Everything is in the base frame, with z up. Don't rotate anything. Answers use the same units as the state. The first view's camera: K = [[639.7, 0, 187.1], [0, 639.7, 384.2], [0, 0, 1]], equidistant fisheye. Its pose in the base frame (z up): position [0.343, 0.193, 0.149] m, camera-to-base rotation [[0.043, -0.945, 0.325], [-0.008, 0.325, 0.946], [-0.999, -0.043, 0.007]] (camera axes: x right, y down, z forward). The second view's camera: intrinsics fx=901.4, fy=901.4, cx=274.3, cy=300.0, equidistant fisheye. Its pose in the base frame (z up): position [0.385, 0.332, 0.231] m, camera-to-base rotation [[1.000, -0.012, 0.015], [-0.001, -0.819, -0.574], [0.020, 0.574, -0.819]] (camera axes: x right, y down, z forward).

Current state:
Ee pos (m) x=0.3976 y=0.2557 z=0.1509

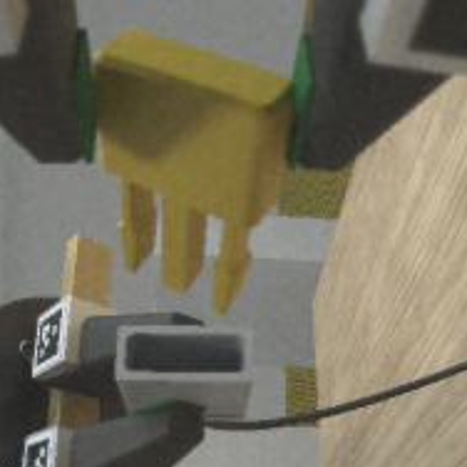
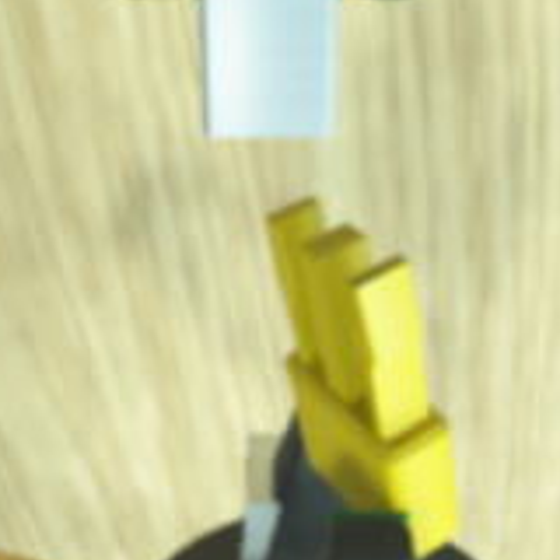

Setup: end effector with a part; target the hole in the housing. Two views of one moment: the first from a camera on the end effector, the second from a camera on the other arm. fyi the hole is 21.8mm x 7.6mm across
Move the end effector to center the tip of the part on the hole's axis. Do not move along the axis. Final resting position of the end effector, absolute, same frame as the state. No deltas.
x=0.3912 y=0.2557 z=0.1507
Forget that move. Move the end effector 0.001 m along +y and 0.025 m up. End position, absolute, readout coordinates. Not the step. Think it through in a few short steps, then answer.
Now at x=0.3976 y=0.2557 z=0.1509
Move by x=0.0000 y=0.0010 z=0.0250
x: 0.3976 + 0.0000 = 0.3976
y: 0.2557 + 0.0010 = 0.2567
z: 0.1509 + 0.0250 = 0.1759
So: x=0.3976 y=0.2567 z=0.1759
